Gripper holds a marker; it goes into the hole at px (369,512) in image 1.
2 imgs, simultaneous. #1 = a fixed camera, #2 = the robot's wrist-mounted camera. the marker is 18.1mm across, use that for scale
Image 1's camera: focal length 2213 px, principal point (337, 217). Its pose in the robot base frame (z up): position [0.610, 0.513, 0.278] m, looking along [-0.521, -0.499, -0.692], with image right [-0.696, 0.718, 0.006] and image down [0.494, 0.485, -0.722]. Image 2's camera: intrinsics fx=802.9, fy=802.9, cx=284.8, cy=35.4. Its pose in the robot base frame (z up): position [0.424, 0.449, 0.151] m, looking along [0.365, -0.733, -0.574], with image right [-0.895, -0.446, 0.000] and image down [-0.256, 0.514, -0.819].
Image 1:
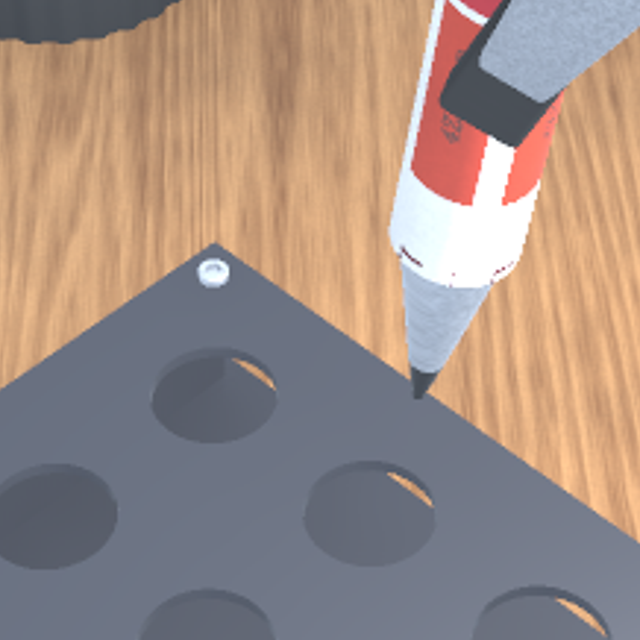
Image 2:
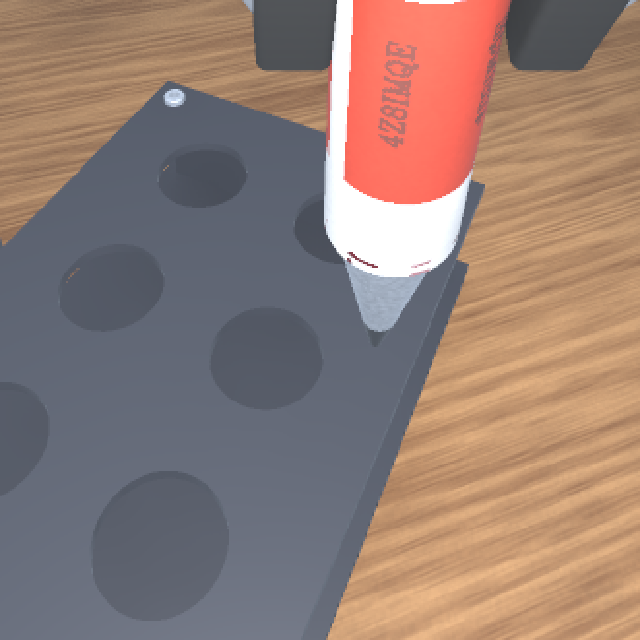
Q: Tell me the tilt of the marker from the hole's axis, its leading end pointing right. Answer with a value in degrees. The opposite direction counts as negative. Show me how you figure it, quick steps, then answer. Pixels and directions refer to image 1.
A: Leading end at (418, 395)
50 mm back along its center line: (474, 156)
If it were straight, that would be at (430, 140)
The difference has a component of 44.8 px right
At about 7.67 px/mm, that's 44.8 / 7.67 = 5.8 mm
Its top leans asin(5.8 / 50) = 7° that way, so its leading end points left
So: -7
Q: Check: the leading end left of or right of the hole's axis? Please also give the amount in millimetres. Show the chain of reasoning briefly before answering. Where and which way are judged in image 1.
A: Leading end at (418, 395), hole at (369, 512)
Gap along the axis ≈ 6.7 mm
Pushed straight in, it lands at (416, 425)
Its miss has a component of 43.7 px right
Scale that way ≈ 6.86 px/mm
Offset = 43.7 / 6.86 = 6.4 mm
So: 6.4 mm right
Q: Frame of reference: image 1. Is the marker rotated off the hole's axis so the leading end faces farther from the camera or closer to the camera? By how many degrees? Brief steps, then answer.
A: If it were straight, the marker would be seen about 42° from end-on
It's seen about 40° from end-on
Its top leans 42 - 40 = 2° closer to the camera, so its leading end points farther from the camera
So: 2° farther
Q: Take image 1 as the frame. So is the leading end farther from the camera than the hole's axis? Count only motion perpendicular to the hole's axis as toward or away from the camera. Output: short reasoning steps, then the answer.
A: Image 1: leading end at (418, 395), hole at (369, 512)
Image 2: leading end at (375, 341), hole at (266, 355)
Let g be the gap along the axis, d the offset away from image 1's camera, and s the offset to the right in image 1
s ≈ 6.4 mm
In image 1 it looks 17.3 mm out along the axis: 0.62 g + 0.78 d - 0.01 s = 17.3
In image 2 it looks 17.9 mm across the axis (right is positive): 0.98 d + 0.22 s = 17.9
Solving: g = 6.8 mm, d = 16.8 mm
So: yes
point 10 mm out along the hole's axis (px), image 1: (371, 467)
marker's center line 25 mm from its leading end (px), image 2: (386, 256)
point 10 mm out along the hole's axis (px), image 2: (265, 319)
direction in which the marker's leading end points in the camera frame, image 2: [0.02, 0.74, 0.67]
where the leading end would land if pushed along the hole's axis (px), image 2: (372, 365)
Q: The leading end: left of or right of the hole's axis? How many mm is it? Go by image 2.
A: 18.0 mm right
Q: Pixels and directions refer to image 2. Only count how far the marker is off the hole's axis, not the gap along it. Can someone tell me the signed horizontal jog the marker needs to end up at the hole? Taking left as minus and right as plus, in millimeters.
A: -18.0 mm
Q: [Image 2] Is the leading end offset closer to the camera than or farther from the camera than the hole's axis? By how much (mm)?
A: 0.5 mm closer
